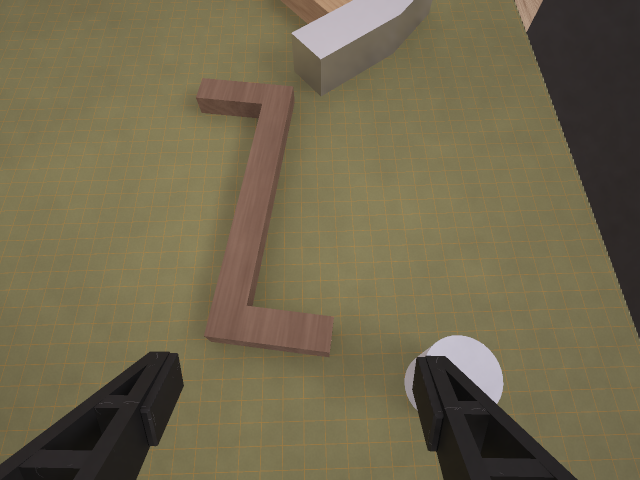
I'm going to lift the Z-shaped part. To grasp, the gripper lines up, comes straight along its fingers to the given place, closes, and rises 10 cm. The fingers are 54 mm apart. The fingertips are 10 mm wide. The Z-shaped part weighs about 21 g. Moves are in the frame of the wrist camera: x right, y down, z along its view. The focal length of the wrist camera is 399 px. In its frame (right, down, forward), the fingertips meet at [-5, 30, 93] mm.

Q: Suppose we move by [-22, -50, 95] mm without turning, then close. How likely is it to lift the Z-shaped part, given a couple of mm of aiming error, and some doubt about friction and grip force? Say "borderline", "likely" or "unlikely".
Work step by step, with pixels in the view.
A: Open fingertips: [204, 197] and [319, 199]
Their height above the table: 11 mm
Way in: clear.
The fingers overlap it by 7 mm from their tips.
Width at the pads: 14 mm
Once gripped, the pads press on it about 5° from head-on.
Weight: about 21 g
Center of mass: [257, 198]
The pads can hold that.
Answer: likely

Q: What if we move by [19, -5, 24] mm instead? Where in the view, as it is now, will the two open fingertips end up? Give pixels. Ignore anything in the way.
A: [274, 326] and [458, 328]

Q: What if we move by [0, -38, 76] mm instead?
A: [243, 221] and [371, 222]

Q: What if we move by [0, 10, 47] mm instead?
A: [227, 354] and [382, 356]
